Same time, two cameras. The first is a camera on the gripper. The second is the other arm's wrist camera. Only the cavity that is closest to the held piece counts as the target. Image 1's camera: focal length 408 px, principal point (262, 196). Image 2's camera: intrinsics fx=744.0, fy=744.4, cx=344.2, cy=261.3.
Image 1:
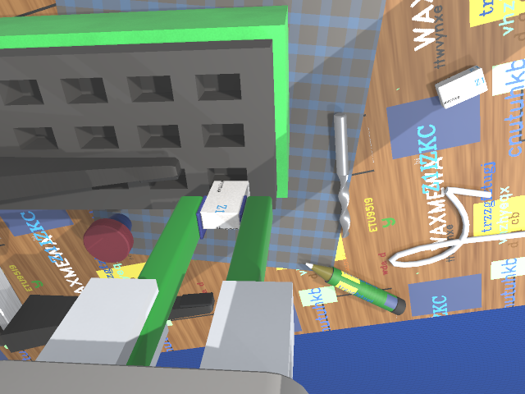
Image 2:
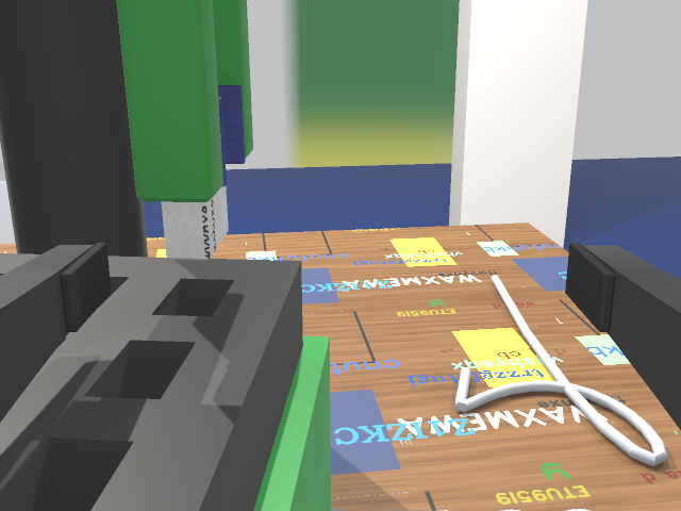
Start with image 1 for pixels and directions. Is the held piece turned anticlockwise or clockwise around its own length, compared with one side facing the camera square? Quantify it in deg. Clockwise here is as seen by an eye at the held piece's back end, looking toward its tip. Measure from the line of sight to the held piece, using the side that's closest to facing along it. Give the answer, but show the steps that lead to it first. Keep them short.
Across its tip, its midline runs from (216, 188) to (248, 188)
Square to the camera, that would run from (217, 182) to (247, 193)
So it's rolled about 23° anticlockwise
Final answer: Anticlockwise, 23°

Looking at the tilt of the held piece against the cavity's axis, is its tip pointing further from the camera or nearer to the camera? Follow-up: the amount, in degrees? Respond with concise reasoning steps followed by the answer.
Tip at (232, 188)
20 mm back along its center line: (224, 211)
If it were straight, that would be at (226, 211)
The difference has a component of 0.6 px further from the camera
At about 1.96 px/mm, that's 0.6 / 1.96 = 0.3 mm
Its back end leans asin(0.3 / 20) = 1° that way, so its tip points nearer to the camera
Final answer: Nearer, 1°

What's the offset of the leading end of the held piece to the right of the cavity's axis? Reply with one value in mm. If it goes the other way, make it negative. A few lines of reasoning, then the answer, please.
Tip at (232, 188), cavity at (227, 178)
Gap along the axis ≈ 9.1 mm
Pushed straight in, it lands at (234, 179)
Its miss has a component of 7.1 px to the right
Scale that way ≈ 2.06 px/mm
Offset = 7.1 / 2.06 = 3.4 mm
Final answer: 3.4
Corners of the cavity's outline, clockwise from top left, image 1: (206, 168), (246, 167), (248, 188), (209, 188)
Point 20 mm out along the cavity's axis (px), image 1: (221, 199)
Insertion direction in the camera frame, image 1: [0.07, -0.50, 0.86]
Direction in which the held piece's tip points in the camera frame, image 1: [0.11, -0.51, 0.85]
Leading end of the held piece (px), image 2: (199, 246)
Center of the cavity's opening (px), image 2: (195, 296)
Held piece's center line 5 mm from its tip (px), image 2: (197, 221)
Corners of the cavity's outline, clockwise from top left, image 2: (181, 278), (234, 279), (211, 316), (151, 314)
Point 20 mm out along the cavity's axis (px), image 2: (188, 195)
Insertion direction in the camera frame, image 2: [0.00, 0.95, 0.32]
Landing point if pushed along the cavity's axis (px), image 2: (202, 289)
